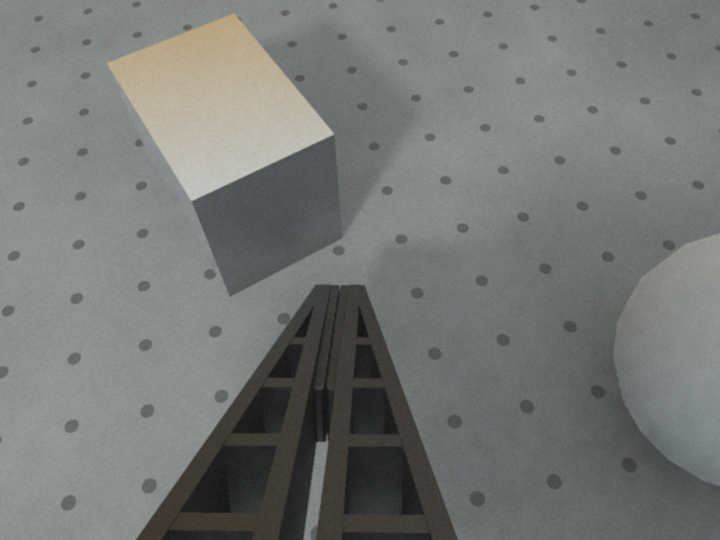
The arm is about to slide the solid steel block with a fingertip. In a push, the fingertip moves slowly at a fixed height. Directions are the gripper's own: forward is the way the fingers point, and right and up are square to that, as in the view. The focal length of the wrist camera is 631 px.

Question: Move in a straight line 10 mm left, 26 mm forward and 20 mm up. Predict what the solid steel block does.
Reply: It slides, and turns counterclockwise by about 10° (seen from above).

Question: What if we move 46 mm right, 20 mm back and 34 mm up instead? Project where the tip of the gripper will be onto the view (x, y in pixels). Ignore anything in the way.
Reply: (614, 161)

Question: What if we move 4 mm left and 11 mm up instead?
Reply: (319, 255)
